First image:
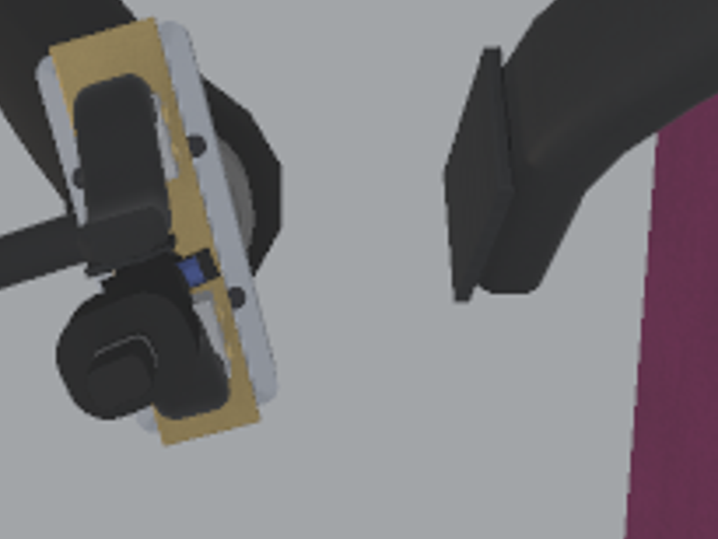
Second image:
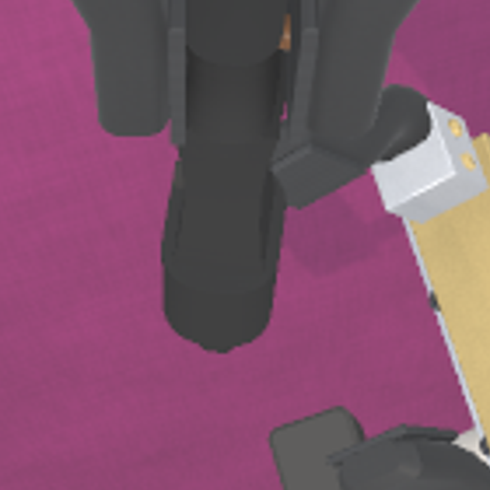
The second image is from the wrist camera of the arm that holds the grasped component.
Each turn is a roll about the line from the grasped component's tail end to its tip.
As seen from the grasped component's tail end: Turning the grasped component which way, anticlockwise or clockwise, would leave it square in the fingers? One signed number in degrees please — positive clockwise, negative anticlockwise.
-8
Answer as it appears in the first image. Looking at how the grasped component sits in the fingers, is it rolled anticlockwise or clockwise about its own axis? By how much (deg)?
Anticlockwise, 8°
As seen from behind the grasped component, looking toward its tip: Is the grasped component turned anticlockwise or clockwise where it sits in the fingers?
Clockwise
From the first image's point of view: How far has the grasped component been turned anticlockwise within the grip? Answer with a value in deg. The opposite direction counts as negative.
+8
